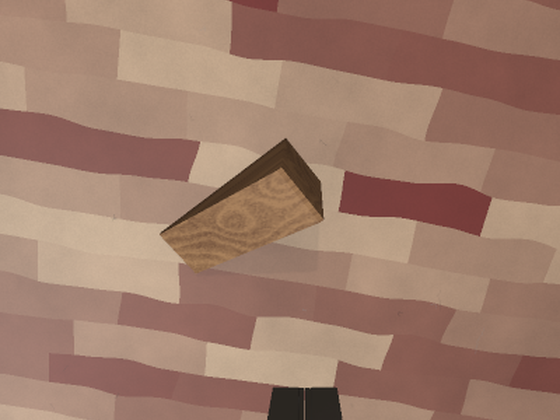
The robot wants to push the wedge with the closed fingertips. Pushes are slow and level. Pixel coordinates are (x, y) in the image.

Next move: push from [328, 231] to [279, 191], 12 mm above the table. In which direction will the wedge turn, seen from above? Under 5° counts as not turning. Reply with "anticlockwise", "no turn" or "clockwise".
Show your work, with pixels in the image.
In the image, it goes mostly left.
The center of mass is at [254, 205].
The push's line passes above the center of mass.
Pushing left, above the center of mass, turns it counterclockwise.
Answer: anticlockwise
